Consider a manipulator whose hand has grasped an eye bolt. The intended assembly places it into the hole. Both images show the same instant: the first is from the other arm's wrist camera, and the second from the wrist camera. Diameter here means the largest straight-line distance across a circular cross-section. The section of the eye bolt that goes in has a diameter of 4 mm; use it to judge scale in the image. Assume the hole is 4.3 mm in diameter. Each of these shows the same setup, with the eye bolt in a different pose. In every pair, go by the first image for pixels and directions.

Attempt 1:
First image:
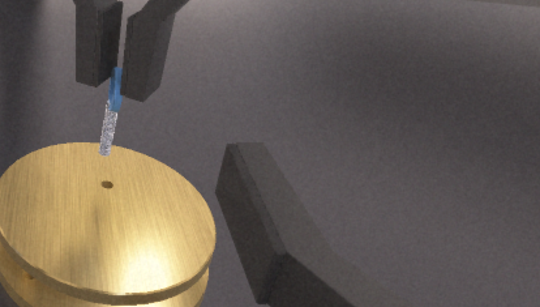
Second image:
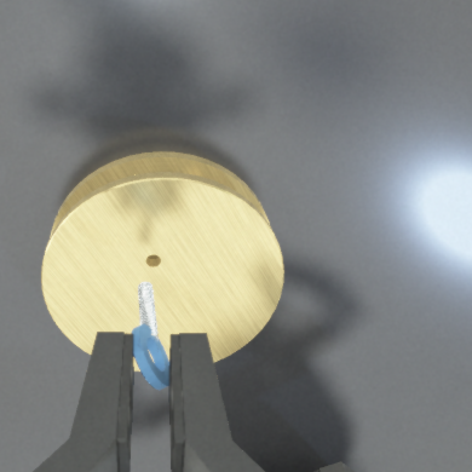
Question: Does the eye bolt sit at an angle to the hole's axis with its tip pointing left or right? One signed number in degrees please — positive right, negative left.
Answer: -3
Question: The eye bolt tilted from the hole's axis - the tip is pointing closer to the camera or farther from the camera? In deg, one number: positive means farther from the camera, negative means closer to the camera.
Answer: 1
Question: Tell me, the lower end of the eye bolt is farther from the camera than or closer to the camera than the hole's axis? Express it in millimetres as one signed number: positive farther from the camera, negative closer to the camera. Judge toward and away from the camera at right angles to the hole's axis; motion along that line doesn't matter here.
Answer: 0.7

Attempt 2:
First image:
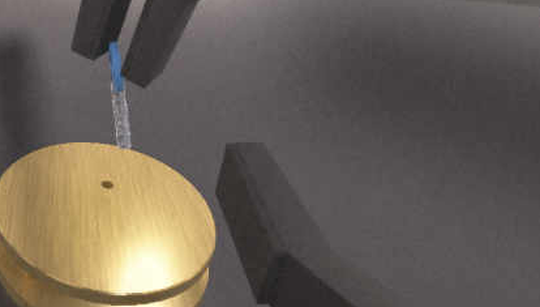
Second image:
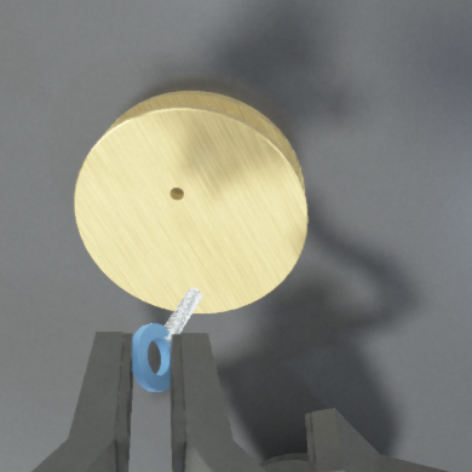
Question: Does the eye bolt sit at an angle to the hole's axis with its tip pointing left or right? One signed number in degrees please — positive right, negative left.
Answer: 13
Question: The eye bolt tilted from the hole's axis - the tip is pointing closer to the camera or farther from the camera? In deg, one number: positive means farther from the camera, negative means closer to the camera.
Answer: -5
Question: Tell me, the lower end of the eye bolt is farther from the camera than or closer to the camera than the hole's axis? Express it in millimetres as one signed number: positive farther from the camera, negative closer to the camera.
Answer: -17.0

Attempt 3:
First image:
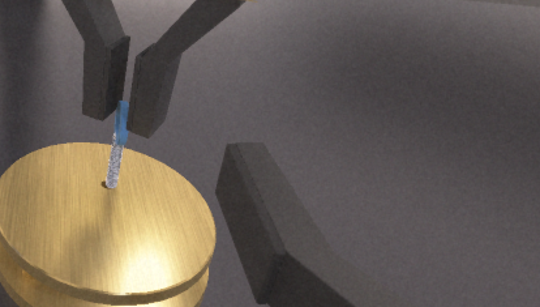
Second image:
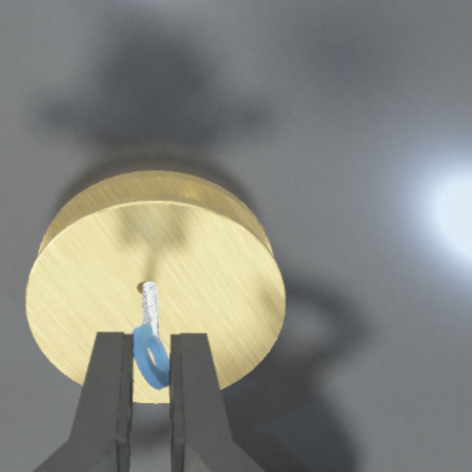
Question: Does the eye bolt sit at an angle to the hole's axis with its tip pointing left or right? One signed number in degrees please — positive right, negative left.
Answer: -2
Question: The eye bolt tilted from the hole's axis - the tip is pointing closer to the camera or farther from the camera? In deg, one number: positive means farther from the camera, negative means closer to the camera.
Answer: 1
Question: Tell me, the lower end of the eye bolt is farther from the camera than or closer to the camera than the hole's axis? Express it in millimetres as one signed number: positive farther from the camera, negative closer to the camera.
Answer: -0.1

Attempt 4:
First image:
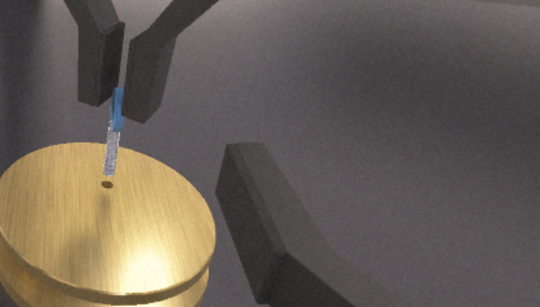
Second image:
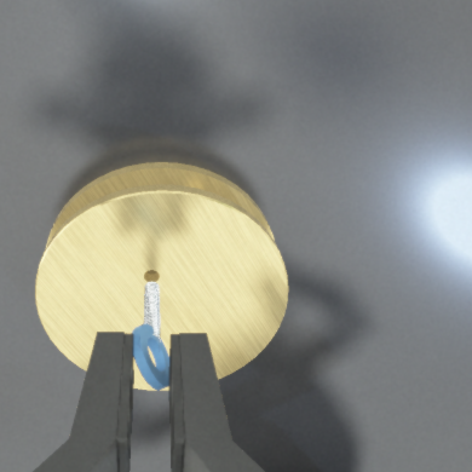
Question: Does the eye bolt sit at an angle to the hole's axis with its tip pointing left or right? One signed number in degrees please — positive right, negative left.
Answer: 0
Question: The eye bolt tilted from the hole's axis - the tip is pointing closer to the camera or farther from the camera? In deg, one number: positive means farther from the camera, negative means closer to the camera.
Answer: 0
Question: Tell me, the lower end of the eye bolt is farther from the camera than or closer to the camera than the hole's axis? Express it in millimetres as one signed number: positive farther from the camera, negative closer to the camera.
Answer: -0.1

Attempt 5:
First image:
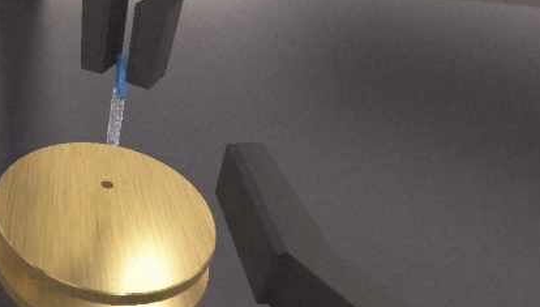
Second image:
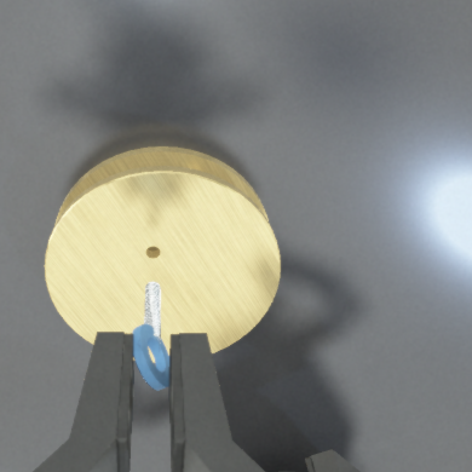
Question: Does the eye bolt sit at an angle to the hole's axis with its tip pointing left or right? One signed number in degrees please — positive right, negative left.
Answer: 0
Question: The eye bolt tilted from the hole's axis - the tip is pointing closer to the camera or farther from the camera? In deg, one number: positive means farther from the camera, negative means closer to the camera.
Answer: 0
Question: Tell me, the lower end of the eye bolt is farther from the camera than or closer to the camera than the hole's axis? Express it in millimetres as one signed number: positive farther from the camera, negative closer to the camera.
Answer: 0.0

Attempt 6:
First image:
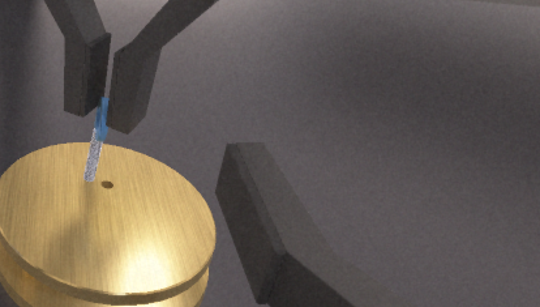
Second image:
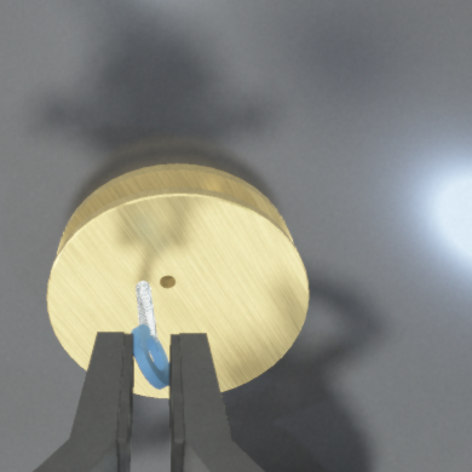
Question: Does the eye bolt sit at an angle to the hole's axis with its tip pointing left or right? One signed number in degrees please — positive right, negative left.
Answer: -5
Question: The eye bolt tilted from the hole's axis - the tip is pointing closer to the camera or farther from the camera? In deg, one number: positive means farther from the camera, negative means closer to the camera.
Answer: 3
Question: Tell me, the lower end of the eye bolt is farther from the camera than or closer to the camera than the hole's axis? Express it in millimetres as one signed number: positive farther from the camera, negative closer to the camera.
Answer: 1.2
